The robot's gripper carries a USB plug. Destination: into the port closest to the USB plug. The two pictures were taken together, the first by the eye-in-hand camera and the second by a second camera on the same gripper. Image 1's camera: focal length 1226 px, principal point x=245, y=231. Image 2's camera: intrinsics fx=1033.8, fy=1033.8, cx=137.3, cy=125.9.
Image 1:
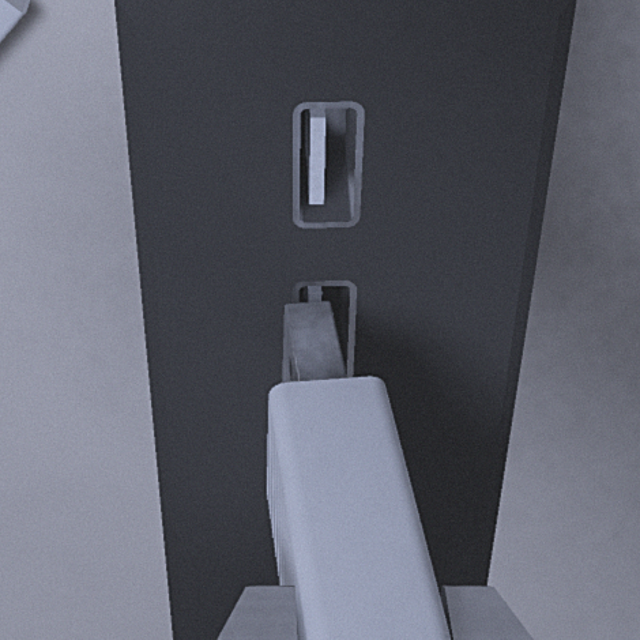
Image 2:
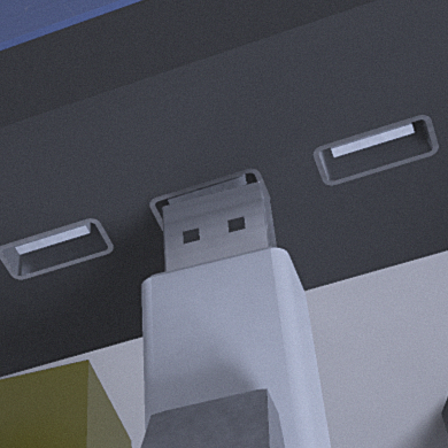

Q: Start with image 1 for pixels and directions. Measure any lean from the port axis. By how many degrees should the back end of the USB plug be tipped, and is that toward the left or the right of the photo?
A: 5°, toward the left.
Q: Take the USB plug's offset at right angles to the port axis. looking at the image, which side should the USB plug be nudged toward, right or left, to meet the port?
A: right
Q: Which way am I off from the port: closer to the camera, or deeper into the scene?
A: Closer to the camera.
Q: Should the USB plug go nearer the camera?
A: No
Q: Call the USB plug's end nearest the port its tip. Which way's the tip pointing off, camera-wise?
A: Toward the camera.
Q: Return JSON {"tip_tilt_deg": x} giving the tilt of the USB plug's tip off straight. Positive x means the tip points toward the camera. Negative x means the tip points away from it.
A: {"tip_tilt_deg": 3}
